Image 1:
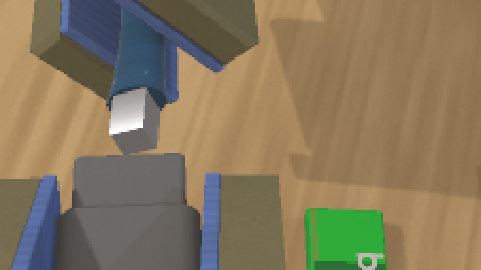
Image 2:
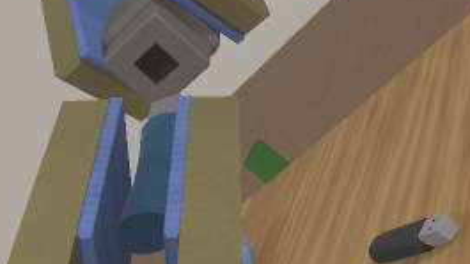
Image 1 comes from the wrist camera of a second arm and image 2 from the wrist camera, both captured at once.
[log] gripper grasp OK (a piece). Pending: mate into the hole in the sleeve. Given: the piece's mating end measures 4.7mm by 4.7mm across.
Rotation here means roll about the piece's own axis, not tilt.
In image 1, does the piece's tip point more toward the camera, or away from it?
Toward
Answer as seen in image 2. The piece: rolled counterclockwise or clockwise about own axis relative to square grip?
Counterclockwise
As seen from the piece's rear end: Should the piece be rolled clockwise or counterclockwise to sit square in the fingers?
Clockwise
